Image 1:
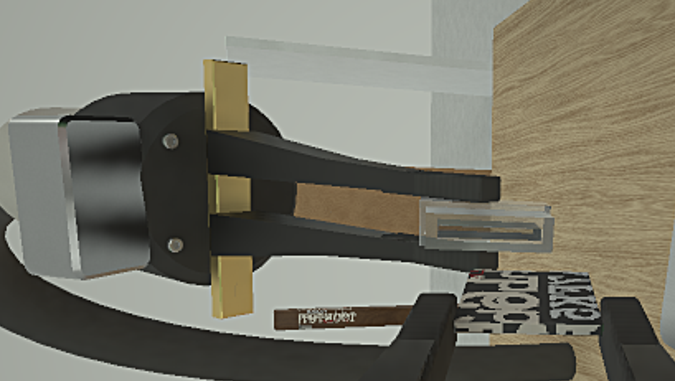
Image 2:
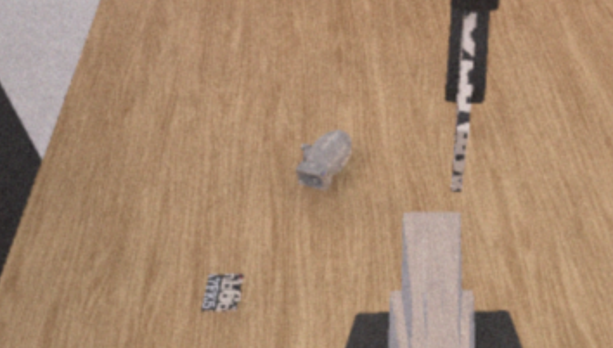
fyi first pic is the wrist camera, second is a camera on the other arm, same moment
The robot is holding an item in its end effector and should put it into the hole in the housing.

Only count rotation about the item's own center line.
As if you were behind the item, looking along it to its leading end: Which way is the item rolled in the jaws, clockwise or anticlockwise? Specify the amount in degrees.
0°
